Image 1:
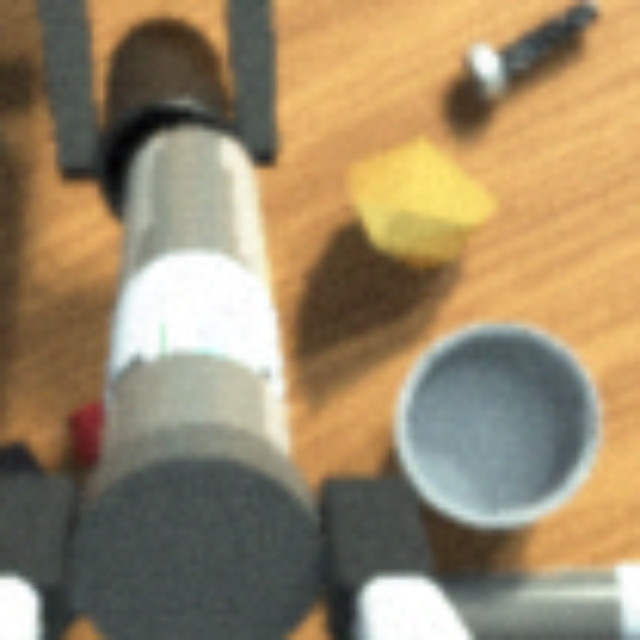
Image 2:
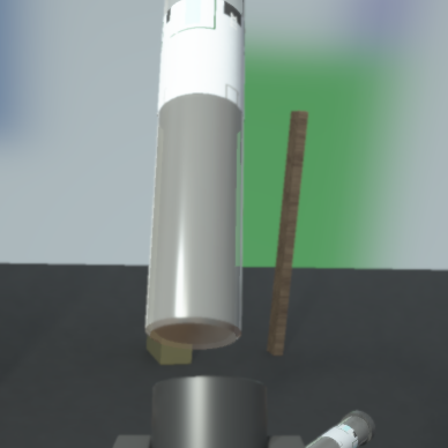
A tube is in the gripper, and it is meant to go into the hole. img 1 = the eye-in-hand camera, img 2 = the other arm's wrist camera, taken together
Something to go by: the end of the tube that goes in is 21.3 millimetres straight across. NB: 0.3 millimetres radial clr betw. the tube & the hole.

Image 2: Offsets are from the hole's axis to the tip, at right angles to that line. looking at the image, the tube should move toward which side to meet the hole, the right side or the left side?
the right side

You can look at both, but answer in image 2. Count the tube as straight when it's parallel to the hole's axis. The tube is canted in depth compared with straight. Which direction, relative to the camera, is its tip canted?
Toward the camera

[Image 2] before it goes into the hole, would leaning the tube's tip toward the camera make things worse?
yes

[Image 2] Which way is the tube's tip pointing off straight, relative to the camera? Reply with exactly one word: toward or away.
toward
